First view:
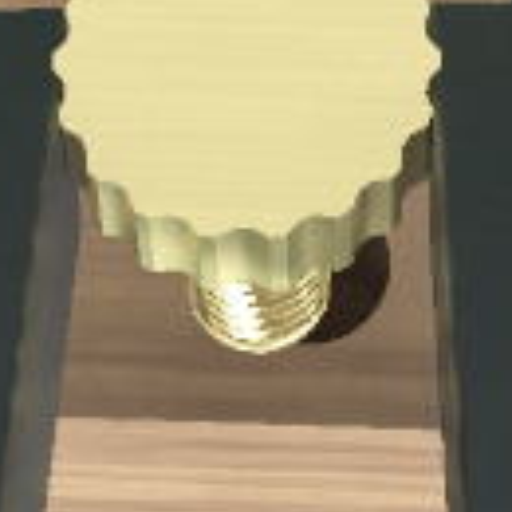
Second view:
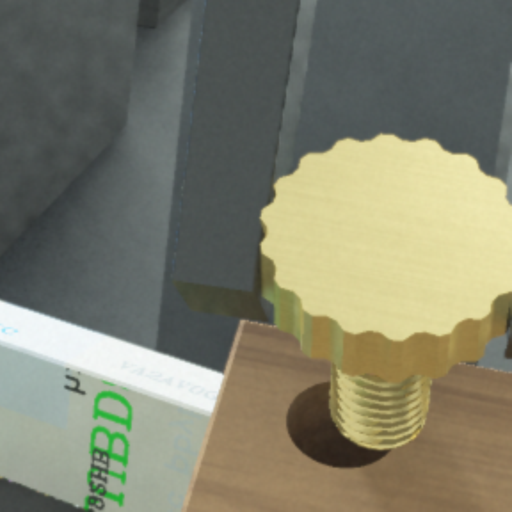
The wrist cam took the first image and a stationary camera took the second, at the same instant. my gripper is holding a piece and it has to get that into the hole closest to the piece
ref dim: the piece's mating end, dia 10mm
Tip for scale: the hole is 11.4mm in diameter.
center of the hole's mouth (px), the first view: [308, 263]
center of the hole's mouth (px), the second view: [342, 423]
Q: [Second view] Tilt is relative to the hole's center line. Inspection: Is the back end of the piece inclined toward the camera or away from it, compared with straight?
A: The back end is inclined 6.0° toward the camera.
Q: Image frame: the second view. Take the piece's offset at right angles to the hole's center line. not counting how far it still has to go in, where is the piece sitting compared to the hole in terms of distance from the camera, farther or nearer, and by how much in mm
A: farther, 1.7 mm
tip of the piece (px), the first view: [259, 287]
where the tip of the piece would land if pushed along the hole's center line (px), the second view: [377, 415]
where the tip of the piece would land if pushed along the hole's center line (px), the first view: [259, 291]
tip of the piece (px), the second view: [378, 411]
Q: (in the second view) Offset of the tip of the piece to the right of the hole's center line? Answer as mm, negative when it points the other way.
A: 3.5
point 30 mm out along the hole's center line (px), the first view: [300, 77]
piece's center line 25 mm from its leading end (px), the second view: [389, 262]
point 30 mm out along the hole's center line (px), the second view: [356, 218]
